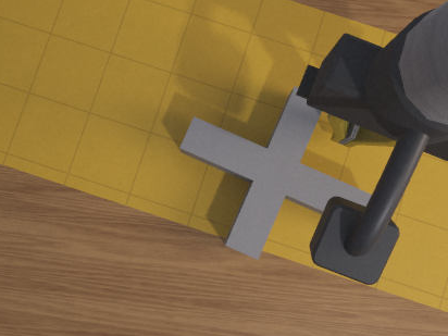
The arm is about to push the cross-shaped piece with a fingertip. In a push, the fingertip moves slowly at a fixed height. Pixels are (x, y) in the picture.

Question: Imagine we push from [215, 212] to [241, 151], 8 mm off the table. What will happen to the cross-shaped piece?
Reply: It slides, and turns clockwise by about 20° (seen from above).
